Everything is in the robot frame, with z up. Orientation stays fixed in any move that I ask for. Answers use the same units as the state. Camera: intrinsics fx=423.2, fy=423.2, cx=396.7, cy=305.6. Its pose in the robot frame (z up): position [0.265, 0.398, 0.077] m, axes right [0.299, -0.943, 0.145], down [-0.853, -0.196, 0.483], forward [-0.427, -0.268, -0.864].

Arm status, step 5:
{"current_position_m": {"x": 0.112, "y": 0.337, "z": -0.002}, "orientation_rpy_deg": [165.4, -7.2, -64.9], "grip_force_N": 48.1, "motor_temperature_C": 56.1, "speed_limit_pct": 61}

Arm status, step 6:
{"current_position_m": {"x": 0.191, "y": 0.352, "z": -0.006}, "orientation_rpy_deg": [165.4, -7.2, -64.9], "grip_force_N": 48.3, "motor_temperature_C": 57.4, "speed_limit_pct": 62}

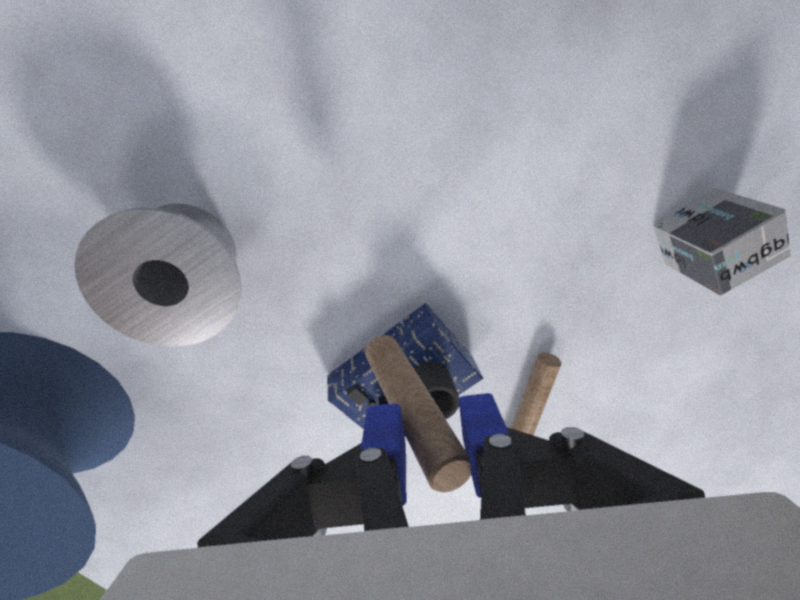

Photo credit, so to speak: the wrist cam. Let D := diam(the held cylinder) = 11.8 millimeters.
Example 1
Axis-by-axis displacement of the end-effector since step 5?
{"x": 0.079, "y": 0.015, "z": -0.004}
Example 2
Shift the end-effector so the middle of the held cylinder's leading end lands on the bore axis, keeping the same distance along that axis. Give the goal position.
{"x": 0.166, "y": 0.320, "z": -0.006}
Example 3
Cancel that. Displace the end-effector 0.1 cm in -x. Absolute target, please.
{"x": 0.190, "y": 0.352, "z": -0.006}
